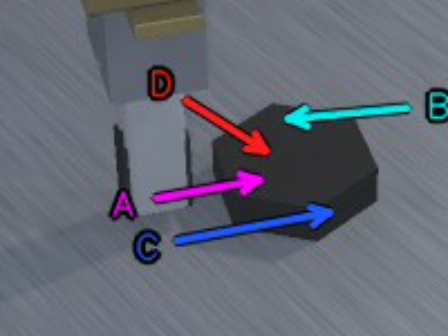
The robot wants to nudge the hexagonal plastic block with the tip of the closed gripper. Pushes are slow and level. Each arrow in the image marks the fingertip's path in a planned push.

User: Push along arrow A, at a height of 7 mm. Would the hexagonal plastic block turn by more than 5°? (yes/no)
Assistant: no
